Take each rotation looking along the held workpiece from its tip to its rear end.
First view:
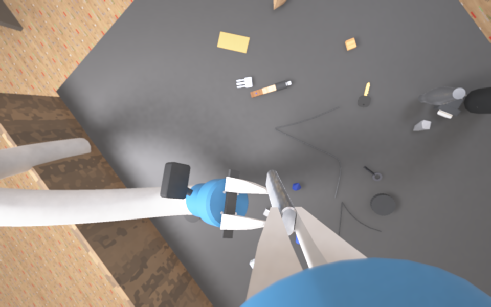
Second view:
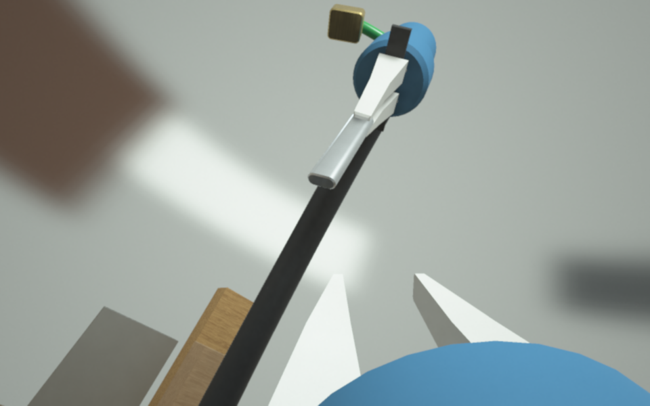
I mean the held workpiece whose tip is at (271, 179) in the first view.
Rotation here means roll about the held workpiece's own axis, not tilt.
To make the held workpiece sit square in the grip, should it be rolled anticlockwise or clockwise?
Clockwise
